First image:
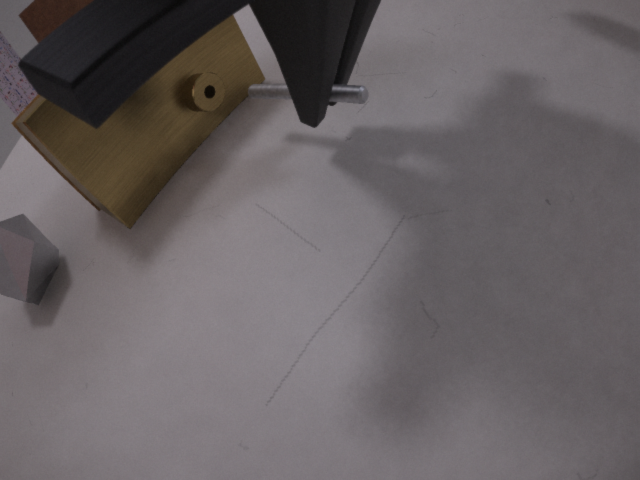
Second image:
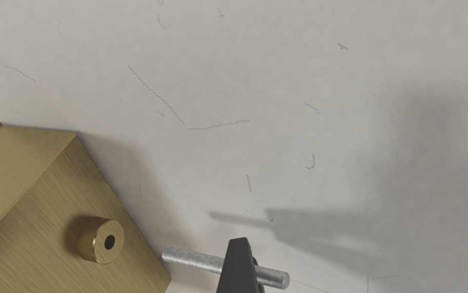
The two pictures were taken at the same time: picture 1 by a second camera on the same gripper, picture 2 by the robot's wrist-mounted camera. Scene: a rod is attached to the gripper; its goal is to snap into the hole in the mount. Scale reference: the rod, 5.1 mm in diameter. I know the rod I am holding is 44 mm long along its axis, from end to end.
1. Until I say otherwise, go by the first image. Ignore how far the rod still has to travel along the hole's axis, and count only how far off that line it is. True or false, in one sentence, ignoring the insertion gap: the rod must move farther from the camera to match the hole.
False, it must not move farther from the camera.
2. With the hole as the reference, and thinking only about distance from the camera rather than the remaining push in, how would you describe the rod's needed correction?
Closer to the camera
